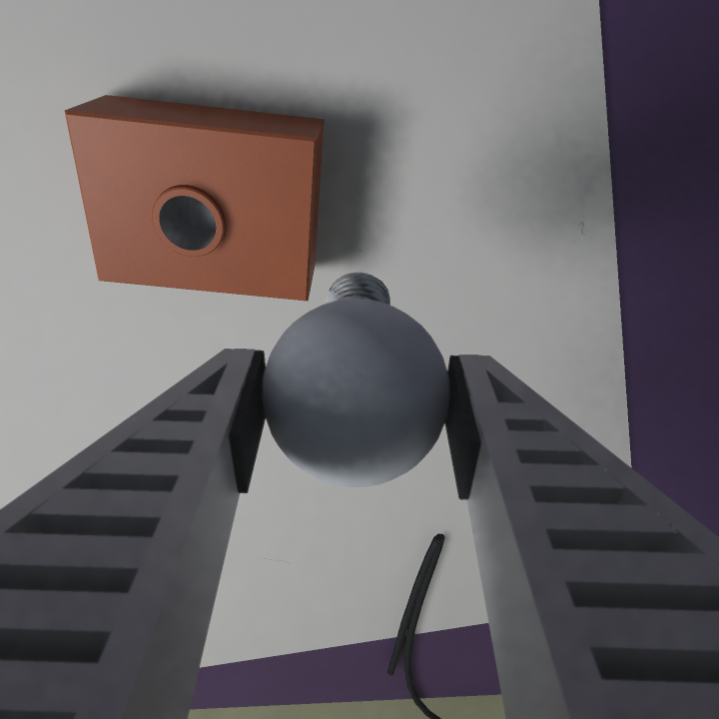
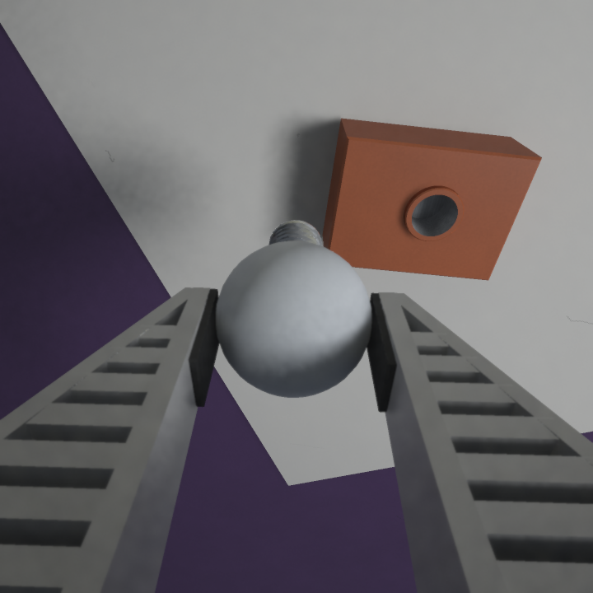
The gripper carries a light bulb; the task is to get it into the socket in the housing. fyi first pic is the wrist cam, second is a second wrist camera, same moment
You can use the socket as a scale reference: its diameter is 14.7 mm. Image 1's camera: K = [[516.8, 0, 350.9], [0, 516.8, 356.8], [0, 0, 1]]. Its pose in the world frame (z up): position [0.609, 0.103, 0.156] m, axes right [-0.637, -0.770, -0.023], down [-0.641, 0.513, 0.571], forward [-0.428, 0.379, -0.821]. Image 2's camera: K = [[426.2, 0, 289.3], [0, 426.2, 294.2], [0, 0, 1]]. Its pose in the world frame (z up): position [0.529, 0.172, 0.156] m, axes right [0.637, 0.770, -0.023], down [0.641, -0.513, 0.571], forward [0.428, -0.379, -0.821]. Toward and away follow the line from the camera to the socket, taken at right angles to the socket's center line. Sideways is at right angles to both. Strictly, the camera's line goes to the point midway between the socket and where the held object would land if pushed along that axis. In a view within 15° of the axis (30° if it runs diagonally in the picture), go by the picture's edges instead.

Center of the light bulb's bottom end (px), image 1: (358, 299)
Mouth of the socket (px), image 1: (187, 223)
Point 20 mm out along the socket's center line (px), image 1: (162, 255)
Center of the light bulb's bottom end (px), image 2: (295, 243)
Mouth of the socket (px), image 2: (434, 216)
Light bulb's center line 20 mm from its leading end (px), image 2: (294, 285)
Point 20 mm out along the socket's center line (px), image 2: (452, 245)
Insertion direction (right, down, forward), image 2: [0.02, -0.57, 0.82]
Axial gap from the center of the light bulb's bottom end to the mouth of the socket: 29.9 mm
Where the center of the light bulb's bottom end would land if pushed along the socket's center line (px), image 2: (296, 198)
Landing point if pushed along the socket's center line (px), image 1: (359, 245)
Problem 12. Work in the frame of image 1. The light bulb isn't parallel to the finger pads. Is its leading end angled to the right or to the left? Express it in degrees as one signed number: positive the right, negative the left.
0
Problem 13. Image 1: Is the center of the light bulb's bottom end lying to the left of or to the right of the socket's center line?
Right
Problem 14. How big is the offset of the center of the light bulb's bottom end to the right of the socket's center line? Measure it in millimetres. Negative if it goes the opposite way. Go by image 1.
43.0
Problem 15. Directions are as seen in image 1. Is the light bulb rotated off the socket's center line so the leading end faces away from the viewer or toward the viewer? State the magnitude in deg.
0 degrees
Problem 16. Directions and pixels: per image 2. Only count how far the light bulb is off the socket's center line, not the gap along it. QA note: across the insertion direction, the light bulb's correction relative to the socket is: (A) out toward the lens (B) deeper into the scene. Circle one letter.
B
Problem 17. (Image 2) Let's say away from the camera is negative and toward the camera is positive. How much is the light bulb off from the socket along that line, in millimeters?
+21.4 mm
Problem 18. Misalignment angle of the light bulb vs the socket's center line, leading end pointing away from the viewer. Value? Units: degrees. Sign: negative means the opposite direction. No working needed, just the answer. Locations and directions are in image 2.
0
